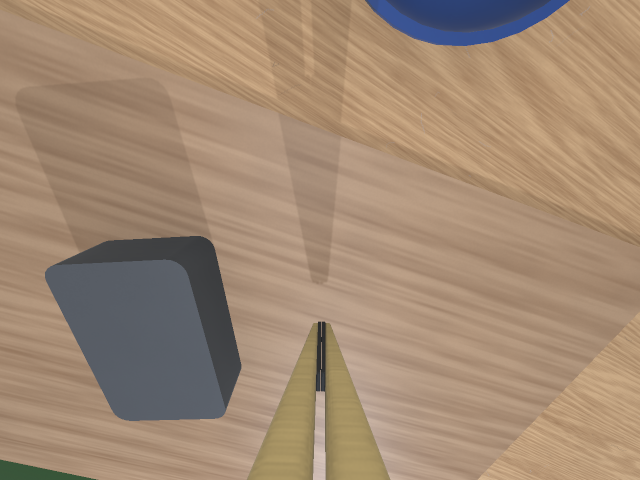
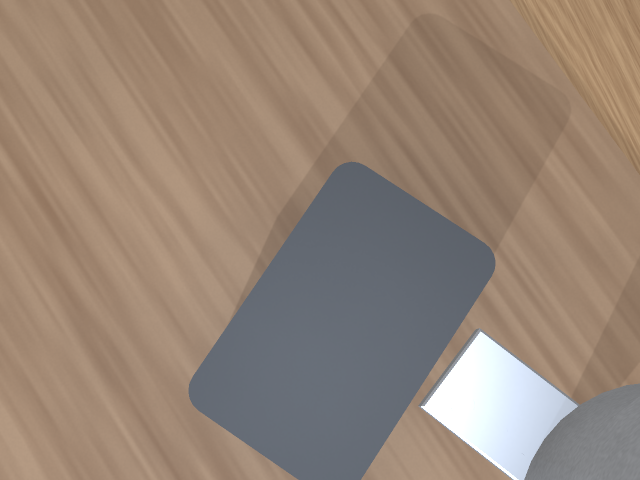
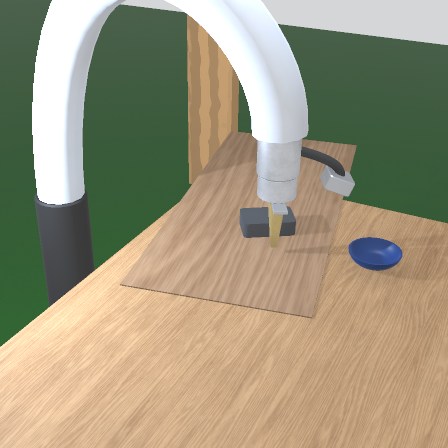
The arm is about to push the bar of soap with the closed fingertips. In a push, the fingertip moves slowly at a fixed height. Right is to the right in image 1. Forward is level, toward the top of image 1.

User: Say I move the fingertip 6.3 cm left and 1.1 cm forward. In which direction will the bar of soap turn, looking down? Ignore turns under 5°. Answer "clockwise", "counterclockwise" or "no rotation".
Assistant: counterclockwise

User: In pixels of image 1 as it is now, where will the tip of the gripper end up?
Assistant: [186, 309]

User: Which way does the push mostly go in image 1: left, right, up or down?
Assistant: left

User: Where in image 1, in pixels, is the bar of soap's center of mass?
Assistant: [162, 331]
